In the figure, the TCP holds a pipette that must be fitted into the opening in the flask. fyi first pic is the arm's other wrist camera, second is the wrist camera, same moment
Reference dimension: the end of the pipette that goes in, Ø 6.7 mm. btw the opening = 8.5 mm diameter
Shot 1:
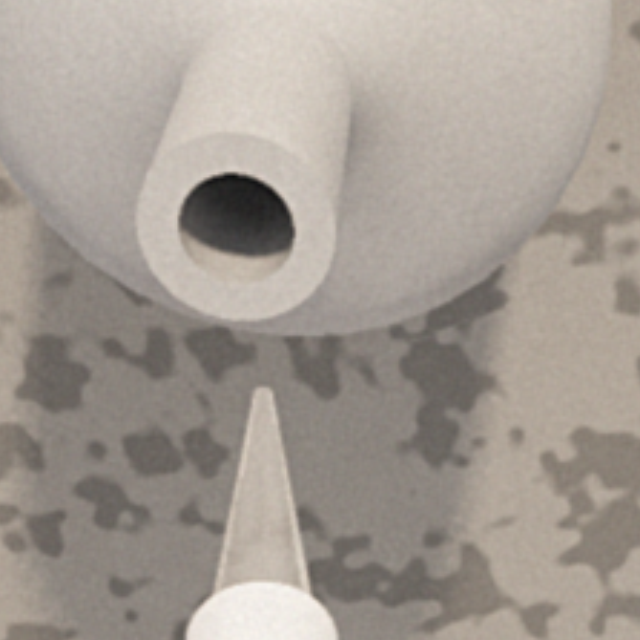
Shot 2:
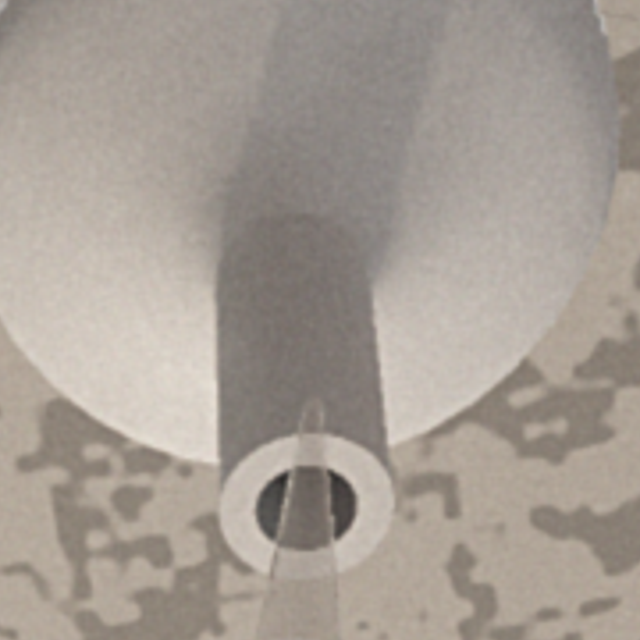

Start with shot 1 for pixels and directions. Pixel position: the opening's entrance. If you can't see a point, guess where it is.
(236, 229)
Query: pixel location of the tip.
(263, 395)
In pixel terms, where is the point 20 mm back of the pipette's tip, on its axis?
(262, 528)
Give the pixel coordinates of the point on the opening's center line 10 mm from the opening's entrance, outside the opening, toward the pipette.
(223, 282)
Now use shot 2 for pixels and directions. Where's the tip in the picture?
(313, 406)
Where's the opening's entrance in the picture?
(306, 509)
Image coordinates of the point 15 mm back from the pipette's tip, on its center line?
(306, 523)
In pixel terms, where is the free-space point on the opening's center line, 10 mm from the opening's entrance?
(311, 585)
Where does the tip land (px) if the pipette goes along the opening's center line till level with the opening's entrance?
(311, 382)
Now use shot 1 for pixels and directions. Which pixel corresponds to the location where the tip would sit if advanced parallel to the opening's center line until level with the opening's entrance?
(266, 376)
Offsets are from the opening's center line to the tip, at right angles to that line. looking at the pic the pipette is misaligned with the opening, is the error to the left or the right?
to the right
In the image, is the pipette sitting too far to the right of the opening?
Yes
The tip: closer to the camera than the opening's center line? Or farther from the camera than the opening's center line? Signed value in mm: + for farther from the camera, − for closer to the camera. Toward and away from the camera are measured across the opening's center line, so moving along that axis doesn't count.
11.0
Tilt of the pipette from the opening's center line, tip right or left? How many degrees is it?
4° left
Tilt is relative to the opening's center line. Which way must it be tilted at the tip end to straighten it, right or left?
right
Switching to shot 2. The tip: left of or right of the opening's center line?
Right
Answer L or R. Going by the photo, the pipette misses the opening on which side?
R
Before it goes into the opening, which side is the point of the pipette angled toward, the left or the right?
It's angled toward the right.
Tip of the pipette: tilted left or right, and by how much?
Right by 4°
